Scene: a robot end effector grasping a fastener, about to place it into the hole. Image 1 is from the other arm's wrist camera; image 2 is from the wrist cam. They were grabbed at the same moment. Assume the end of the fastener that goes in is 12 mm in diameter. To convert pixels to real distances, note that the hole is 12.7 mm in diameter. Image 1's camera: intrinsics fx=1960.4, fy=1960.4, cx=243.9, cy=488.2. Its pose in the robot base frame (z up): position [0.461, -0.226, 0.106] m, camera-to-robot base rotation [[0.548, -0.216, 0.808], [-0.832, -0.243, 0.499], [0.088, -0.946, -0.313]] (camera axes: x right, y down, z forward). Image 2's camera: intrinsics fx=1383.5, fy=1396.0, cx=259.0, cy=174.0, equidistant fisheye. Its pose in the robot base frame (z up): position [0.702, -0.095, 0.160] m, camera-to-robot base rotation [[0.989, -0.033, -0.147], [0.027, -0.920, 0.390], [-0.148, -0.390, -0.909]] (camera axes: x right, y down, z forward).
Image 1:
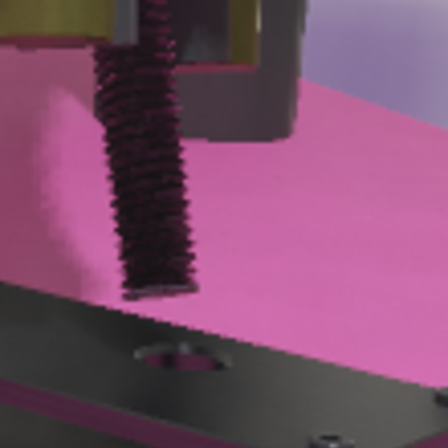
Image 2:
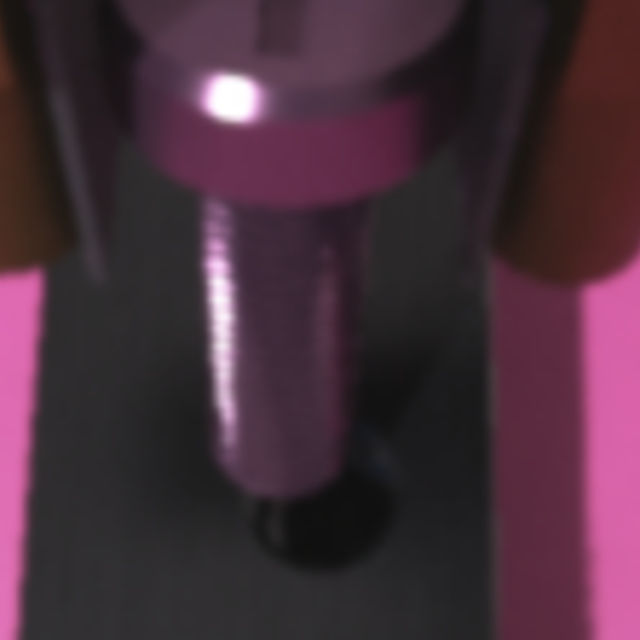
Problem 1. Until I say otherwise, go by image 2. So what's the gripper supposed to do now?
Swing the fastener's top 8° left and 19° toward the bottom of the picture, pivoting on its lower end. Move the fastener 3 mm right and 3 mm toward the bottom of the picture. Then guide it straight in.
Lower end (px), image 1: (161, 295)
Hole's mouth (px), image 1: (184, 357)
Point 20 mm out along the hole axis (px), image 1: (195, 220)
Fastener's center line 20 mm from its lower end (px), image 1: (144, 155)
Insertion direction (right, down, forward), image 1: [-0.09, 0.95, 0.31]
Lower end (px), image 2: (281, 439)
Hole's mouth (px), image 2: (322, 493)
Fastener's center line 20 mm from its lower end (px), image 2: (284, 300)
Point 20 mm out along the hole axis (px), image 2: (295, 448)
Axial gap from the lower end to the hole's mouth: 9 mm
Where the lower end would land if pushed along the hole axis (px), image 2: (294, 460)
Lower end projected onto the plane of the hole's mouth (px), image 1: (156, 355)
